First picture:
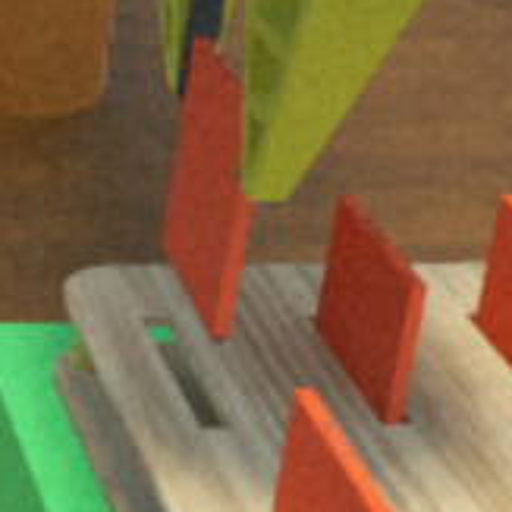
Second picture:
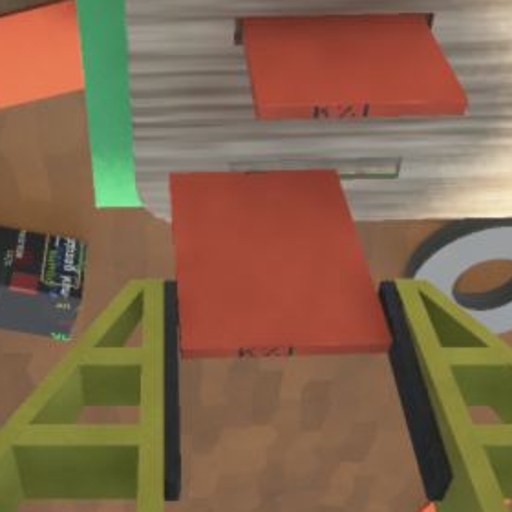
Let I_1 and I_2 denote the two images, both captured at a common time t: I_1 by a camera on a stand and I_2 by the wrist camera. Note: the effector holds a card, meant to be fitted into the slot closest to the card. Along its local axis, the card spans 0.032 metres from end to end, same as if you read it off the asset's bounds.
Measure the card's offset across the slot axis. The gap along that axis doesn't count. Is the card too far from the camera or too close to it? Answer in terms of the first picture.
Too far from the camera, by 10.8 mm.
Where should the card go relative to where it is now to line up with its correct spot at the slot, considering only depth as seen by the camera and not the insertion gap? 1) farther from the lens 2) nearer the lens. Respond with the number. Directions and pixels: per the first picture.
2
